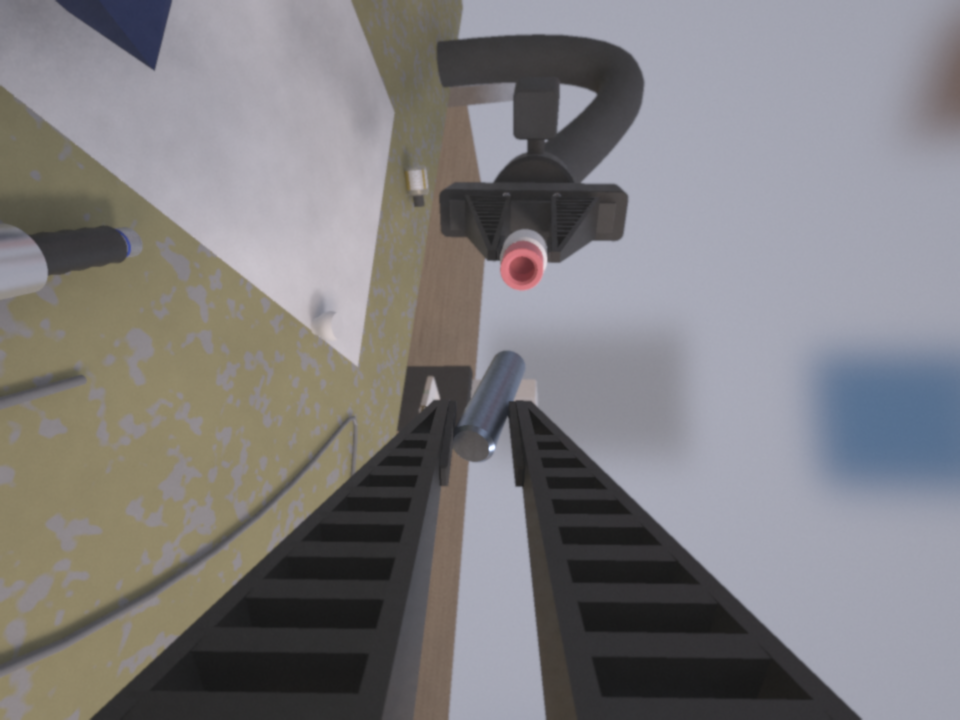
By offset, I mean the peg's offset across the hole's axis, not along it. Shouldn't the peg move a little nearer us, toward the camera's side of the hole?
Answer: Yes

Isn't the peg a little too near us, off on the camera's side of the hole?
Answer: No

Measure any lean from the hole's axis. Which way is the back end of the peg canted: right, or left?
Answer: It's canted left.
